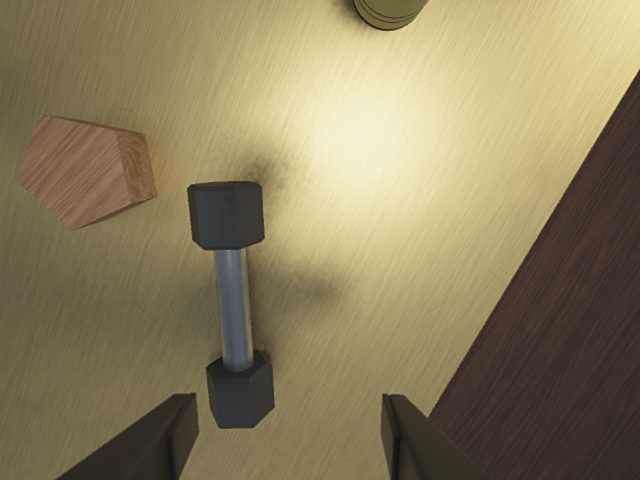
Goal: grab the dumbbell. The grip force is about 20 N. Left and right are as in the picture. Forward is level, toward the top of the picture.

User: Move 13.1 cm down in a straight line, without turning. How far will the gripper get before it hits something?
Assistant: All the way
